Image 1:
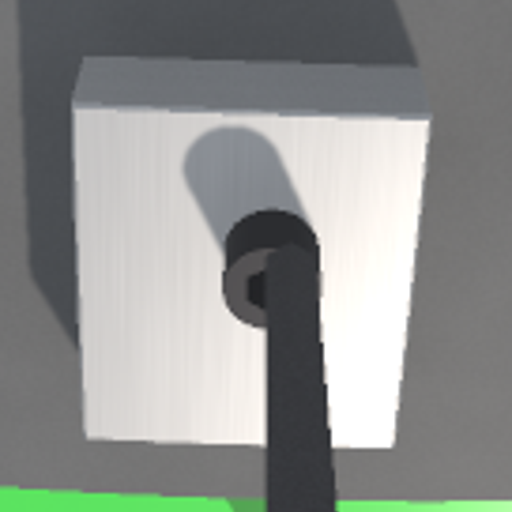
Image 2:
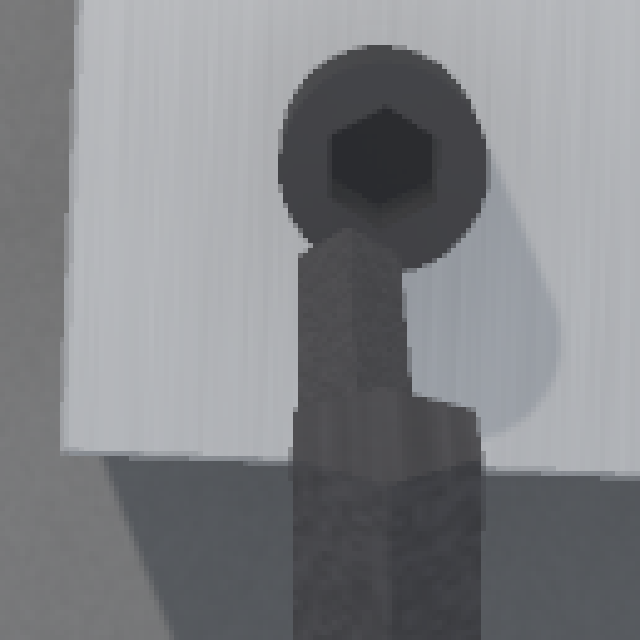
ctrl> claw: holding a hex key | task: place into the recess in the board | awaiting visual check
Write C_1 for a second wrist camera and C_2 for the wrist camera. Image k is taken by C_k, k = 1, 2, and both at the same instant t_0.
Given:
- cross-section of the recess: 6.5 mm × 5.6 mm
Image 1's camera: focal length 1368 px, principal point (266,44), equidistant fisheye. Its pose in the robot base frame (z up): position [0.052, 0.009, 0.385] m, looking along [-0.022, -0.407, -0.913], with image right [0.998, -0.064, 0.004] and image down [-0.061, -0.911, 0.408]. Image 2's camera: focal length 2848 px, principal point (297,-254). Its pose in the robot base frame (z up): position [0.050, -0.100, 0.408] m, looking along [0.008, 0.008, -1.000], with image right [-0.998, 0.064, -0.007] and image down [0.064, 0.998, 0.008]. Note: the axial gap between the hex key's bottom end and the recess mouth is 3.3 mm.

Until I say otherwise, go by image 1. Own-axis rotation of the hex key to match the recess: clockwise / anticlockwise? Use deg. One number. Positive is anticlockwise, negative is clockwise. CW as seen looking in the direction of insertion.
-2
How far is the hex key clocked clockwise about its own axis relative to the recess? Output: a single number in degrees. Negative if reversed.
-2
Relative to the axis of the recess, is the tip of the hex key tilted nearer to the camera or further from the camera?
Further
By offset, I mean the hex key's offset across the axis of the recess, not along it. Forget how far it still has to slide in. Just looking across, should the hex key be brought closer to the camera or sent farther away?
farther away
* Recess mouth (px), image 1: (272,290)
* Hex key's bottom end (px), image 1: (290,267)
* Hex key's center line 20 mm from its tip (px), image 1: (293,346)
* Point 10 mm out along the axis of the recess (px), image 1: (273,344)
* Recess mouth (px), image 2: (383,168)
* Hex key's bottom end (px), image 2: (348,280)
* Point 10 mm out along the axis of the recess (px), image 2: (388,200)
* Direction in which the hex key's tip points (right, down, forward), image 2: [0.00, -0.21, 0.98]
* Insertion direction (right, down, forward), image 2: [0.01, -0.01, 1.00]
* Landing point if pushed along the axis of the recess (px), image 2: (347,268)
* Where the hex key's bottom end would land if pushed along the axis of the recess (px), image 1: (289,250)
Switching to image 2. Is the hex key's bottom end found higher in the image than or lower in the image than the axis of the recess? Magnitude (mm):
5.2 mm lower
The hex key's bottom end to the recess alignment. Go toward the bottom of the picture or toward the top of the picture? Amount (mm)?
5.2 mm up
